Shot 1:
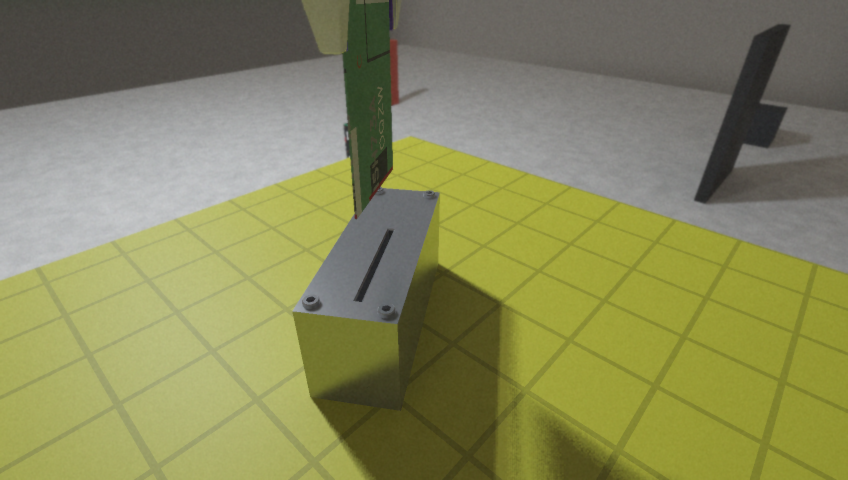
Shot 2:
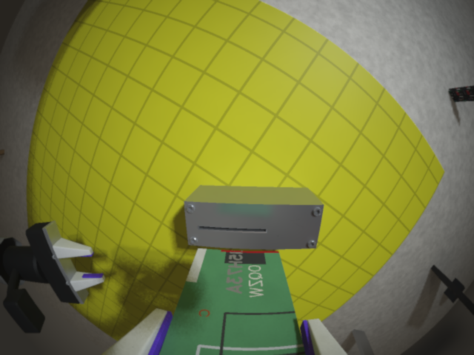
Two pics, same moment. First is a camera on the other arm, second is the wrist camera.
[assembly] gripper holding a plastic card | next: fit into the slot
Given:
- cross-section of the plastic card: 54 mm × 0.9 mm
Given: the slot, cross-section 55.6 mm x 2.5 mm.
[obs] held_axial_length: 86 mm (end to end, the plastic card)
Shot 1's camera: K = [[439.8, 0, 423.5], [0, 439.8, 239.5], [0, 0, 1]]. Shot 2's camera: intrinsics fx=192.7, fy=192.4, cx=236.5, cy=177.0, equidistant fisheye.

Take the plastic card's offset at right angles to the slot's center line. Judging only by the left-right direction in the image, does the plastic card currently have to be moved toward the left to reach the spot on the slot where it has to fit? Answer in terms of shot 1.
Yes
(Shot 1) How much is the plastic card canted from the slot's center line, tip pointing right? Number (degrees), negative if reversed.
-1
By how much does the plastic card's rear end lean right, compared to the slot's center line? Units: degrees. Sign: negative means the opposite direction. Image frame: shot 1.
1
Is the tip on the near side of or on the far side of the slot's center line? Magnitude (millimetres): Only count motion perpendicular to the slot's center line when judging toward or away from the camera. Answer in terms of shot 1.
Far side, 8 mm
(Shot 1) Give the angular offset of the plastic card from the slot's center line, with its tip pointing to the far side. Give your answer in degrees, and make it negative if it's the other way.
-3
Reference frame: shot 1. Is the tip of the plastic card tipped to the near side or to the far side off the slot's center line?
Near side
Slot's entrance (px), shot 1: (376,260)
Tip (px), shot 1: (376,191)
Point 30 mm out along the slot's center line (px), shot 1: (372,200)
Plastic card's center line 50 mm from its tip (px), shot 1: (370,66)
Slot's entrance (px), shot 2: (231,229)
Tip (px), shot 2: (238,251)
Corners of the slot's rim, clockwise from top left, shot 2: (198,226), (266,229), (266,232), (198,229)
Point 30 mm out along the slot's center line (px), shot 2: (226,250)
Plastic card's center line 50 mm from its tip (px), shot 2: (235,310)
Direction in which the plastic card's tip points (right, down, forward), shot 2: [0.03, -0.22, 0.97]
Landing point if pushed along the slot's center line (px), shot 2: (241,229)
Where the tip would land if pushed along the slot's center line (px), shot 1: (380,251)
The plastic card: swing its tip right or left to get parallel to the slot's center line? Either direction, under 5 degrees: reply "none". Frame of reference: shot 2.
none
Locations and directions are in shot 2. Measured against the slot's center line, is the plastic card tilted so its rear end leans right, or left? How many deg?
Right, 3 degrees
